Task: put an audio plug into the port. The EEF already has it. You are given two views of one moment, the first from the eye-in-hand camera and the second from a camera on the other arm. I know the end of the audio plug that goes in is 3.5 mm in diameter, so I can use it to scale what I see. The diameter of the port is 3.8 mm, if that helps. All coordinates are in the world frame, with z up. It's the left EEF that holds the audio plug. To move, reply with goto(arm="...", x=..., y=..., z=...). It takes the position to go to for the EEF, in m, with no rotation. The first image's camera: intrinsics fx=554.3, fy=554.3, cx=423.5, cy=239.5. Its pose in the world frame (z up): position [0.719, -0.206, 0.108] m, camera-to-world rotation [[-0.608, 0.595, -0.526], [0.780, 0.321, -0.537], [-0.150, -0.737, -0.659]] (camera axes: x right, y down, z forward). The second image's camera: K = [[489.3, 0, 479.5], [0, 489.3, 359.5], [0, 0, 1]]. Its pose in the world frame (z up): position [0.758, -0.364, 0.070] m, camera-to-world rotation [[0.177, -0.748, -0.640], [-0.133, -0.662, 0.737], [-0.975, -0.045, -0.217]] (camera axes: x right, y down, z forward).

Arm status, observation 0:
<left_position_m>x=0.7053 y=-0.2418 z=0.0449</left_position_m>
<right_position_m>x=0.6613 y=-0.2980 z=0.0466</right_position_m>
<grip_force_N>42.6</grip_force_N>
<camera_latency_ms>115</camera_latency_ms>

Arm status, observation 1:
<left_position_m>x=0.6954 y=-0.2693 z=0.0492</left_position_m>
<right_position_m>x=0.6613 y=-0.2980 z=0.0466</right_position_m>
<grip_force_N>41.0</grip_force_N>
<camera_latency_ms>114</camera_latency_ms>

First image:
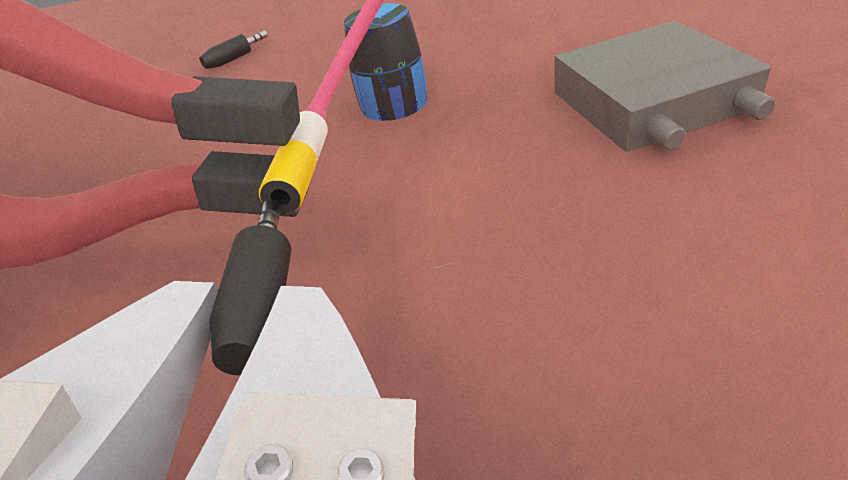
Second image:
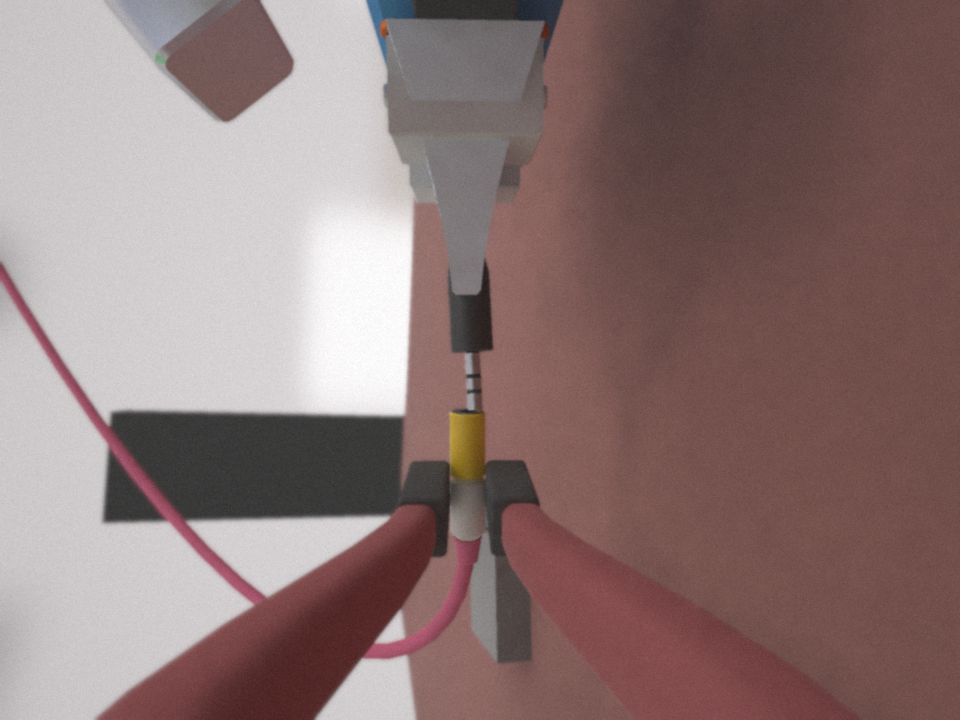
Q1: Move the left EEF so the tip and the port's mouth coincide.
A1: goto(arm="left", x=0.6939, y=-0.2679, z=0.0506)
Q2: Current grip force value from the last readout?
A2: 41.0 N
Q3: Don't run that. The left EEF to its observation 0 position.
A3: goto(arm="left", x=0.7053, y=-0.2418, z=0.0449)
